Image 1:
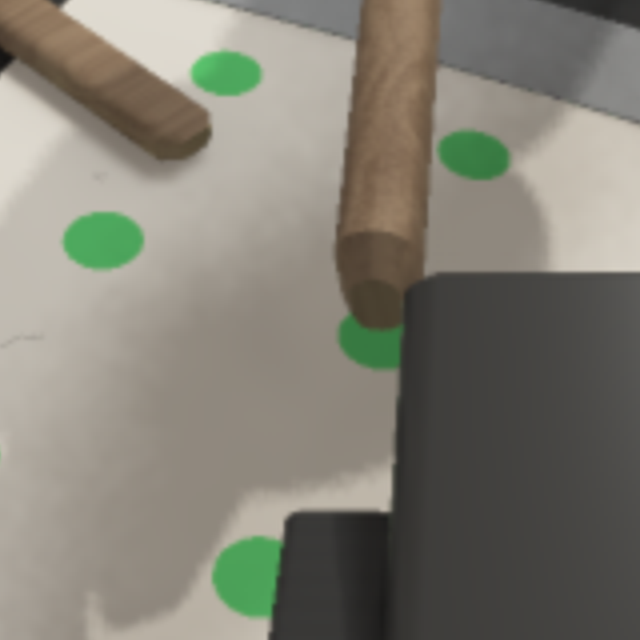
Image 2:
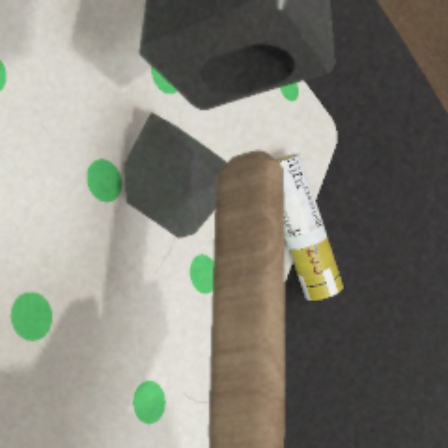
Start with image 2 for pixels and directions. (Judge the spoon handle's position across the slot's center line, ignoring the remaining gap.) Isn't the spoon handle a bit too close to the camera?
No
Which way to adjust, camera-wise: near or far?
Near.
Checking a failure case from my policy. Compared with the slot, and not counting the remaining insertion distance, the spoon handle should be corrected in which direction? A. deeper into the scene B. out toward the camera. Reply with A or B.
B
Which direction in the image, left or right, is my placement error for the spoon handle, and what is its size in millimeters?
Right, 0.9 mm
